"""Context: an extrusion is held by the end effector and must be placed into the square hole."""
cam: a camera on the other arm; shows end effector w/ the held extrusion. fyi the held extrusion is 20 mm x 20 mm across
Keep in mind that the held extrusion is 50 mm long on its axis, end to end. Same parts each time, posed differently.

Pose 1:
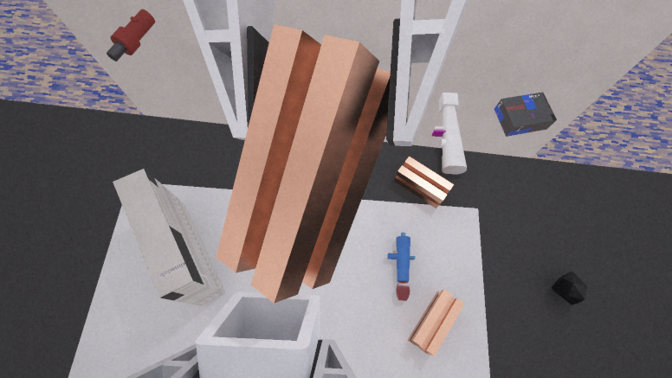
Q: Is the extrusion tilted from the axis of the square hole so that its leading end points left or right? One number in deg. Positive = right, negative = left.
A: -17
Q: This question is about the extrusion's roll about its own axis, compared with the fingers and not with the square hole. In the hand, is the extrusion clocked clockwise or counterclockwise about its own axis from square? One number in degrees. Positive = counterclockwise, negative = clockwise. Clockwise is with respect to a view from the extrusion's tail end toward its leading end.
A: -22
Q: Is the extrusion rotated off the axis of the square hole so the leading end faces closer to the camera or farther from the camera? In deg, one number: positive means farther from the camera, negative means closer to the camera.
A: 6
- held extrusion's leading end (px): [276, 270]
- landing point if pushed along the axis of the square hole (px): [277, 323]
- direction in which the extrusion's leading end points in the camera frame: [-0.34, 0.89, 0.29]

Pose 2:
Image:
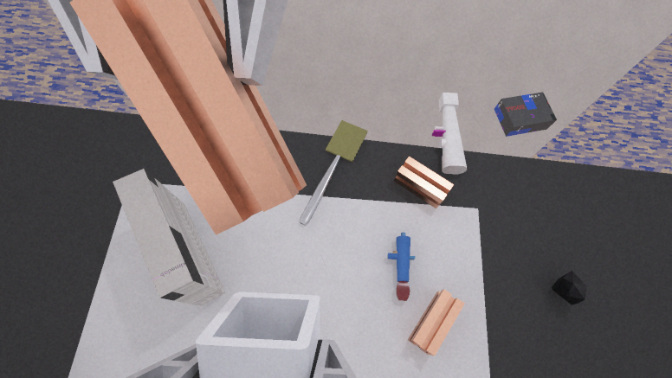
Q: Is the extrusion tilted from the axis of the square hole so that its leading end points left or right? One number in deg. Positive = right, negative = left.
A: 27
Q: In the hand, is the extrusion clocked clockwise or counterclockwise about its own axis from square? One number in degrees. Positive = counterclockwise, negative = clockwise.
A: 0
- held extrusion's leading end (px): [266, 207]
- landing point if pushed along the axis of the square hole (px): [269, 310]
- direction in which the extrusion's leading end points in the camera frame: [0.43, 0.86, 0.26]

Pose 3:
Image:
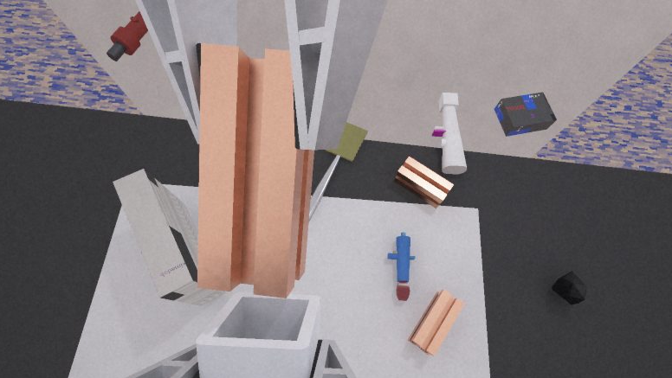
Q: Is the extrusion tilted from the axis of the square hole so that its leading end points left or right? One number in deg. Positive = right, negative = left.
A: -5
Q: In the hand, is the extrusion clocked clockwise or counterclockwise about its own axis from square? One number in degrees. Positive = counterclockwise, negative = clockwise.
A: 25
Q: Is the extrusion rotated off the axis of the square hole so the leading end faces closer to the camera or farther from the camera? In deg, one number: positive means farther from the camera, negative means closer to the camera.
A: -5
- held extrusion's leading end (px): [257, 278]
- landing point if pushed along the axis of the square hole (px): [259, 320]
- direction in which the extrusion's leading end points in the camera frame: [-0.10, 0.98, 0.18]

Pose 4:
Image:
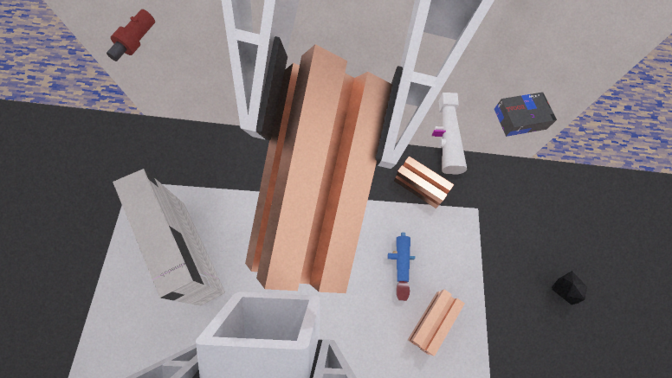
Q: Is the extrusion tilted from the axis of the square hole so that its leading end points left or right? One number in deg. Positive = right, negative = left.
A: -13
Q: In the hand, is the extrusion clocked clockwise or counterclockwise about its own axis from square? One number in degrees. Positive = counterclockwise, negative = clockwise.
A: 30
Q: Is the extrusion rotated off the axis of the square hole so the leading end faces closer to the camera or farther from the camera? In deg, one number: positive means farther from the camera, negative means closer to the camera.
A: -8
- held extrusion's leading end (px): [293, 277]
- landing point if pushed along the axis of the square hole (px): [293, 321]
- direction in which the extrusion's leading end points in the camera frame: [-0.22, 0.97, 0.09]

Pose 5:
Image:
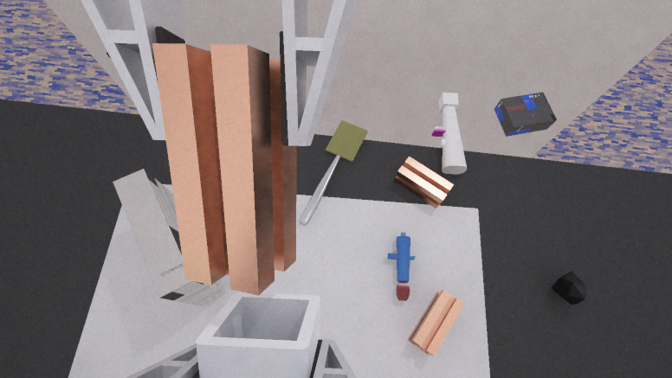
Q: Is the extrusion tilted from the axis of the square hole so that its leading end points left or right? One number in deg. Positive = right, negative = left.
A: 0
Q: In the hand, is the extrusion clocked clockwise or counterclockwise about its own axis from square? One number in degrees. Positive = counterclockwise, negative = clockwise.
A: -14
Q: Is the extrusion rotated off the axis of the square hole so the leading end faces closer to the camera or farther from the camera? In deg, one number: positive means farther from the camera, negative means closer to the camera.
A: 5
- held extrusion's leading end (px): [245, 269]
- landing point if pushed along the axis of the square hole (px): [247, 311]
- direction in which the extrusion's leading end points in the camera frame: [-0.07, 0.93, 0.35]
